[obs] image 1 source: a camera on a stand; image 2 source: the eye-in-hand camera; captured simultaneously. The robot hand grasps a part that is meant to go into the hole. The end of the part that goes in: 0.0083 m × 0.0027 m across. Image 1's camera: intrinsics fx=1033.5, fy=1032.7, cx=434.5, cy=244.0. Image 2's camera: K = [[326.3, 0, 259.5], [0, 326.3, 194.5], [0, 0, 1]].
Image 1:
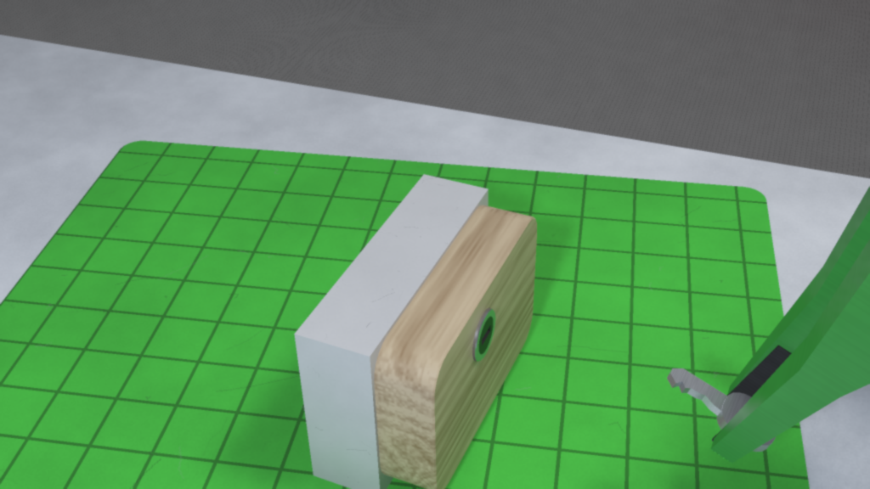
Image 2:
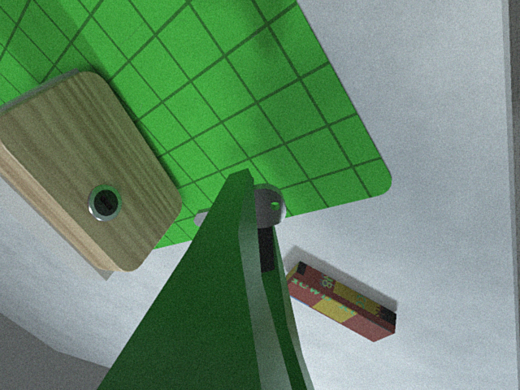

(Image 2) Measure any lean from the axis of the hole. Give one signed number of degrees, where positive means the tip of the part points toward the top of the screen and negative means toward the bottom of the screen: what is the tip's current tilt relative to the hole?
-10
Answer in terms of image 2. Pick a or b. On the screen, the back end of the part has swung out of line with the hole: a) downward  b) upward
b
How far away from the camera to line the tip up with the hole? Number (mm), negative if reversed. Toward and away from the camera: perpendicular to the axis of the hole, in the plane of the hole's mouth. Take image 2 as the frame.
+4.8
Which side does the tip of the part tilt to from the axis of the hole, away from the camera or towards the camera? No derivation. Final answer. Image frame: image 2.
towards
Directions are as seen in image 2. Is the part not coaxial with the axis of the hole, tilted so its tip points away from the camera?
no
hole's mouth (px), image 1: (486, 335)
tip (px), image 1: (669, 373)
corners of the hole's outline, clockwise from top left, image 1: (490, 324), (490, 331), (481, 346), (481, 339)
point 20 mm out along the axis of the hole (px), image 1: (538, 350)
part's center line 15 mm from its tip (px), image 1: (709, 398)
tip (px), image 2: (195, 220)
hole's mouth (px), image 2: (106, 202)
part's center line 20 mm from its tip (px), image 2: (239, 211)
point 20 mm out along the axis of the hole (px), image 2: (130, 201)
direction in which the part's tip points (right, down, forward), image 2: [-0.95, 0.22, 0.21]
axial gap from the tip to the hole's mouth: 66.9 mm
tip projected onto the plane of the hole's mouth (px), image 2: (98, 222)
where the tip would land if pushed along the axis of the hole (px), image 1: (481, 321)
